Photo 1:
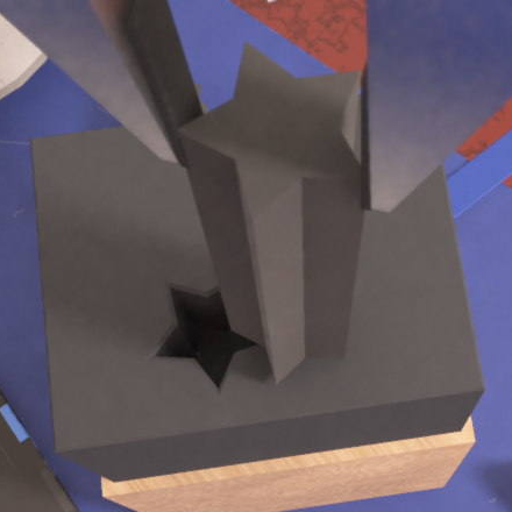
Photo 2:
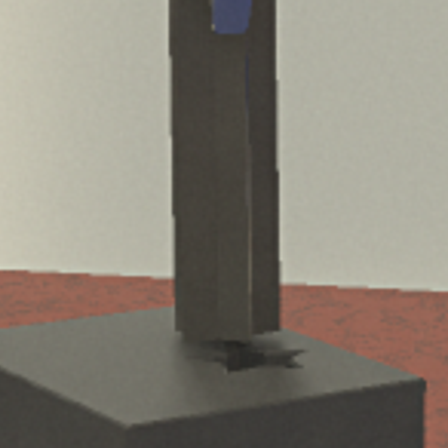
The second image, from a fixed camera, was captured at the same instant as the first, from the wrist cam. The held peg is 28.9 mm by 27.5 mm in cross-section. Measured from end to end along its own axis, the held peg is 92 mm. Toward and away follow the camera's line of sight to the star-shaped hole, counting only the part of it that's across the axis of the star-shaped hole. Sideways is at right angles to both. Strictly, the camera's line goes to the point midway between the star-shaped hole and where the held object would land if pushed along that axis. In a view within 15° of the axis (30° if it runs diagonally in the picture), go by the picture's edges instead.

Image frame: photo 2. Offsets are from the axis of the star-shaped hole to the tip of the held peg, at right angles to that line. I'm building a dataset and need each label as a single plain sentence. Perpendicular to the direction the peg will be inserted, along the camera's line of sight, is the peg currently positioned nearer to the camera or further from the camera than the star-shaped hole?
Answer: It is positioned further from the camera.

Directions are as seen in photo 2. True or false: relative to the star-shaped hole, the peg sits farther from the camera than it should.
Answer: True

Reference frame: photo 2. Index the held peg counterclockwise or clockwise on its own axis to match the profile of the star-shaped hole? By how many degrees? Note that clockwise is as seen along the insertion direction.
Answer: counterclockwise, 23 degrees

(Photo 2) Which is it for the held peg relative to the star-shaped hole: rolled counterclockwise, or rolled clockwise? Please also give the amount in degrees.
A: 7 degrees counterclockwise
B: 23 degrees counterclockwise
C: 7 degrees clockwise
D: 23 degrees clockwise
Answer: D

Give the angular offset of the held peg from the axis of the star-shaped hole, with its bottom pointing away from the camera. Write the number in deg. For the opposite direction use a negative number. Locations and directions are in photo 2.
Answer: -3

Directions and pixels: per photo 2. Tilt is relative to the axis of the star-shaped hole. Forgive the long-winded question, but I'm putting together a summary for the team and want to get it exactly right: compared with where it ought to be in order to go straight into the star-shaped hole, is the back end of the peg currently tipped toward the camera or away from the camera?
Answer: Away

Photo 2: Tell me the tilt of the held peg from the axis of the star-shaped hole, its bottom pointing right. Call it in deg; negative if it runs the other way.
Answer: +1

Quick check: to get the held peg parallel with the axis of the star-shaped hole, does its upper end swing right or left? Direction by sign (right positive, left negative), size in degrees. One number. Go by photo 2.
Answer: +1

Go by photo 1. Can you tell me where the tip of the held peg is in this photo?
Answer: (292, 327)

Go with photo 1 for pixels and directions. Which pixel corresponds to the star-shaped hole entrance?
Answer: (210, 328)

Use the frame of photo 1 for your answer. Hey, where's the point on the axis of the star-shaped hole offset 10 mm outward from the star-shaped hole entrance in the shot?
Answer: (203, 315)

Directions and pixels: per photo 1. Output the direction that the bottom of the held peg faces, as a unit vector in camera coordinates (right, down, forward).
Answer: [-0.06, 0.21, 0.98]

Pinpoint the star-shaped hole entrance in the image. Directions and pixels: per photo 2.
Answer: (253, 357)

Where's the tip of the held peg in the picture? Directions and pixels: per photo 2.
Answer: (224, 333)

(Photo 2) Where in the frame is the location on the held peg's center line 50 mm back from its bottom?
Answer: (221, 147)

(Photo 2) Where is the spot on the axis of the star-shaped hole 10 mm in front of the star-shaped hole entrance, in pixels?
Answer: (253, 319)

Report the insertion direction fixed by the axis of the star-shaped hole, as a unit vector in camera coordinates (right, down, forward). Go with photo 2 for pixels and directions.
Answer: [-0.02, 0.99, 0.10]

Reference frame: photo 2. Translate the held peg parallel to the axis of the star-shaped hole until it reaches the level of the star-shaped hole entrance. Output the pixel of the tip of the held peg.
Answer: (224, 340)

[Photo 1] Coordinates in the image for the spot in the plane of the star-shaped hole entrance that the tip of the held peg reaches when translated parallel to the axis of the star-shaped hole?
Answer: (293, 329)

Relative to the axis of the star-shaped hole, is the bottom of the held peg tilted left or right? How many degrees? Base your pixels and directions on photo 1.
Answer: left, 3 degrees
